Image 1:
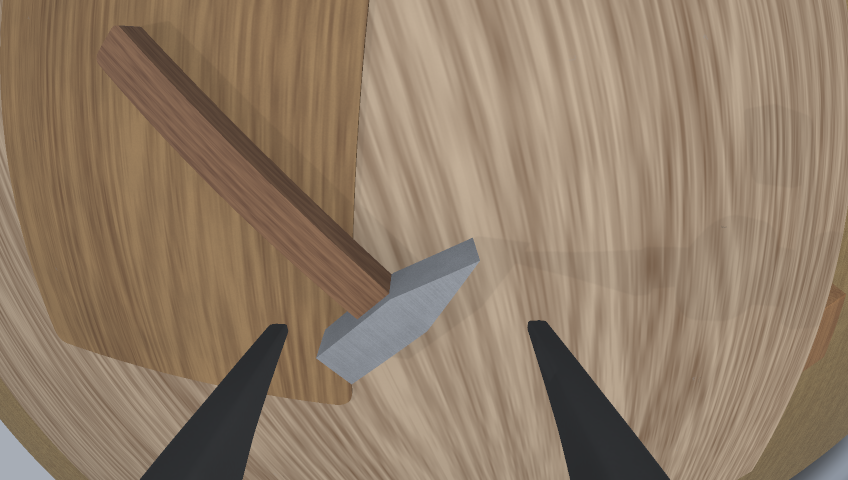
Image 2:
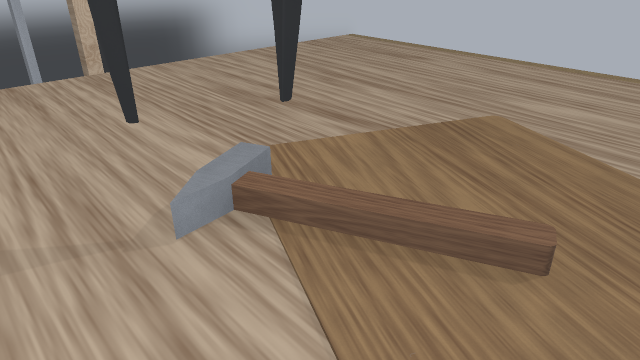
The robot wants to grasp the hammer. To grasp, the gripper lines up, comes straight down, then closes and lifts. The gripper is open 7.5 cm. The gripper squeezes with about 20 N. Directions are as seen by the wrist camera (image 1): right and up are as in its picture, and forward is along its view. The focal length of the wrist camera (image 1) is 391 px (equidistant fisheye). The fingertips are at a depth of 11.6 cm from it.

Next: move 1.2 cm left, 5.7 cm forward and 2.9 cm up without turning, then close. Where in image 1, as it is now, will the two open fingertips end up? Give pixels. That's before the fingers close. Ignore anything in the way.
[303, 237] and [469, 234]

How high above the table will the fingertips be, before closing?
0.9 cm

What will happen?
A finger hits the hammer on the way in.

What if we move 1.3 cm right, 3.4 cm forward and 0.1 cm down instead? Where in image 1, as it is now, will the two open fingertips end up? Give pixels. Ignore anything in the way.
[349, 312] and [538, 308]

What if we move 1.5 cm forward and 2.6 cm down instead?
[306, 387] and [513, 384]

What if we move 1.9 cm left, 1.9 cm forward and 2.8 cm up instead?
[255, 238] and [461, 234]

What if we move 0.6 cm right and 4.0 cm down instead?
[315, 441] and [538, 436]

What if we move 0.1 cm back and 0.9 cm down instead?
[288, 357] and [527, 355]

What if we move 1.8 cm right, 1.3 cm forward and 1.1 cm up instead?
[349, 291] and [567, 285]
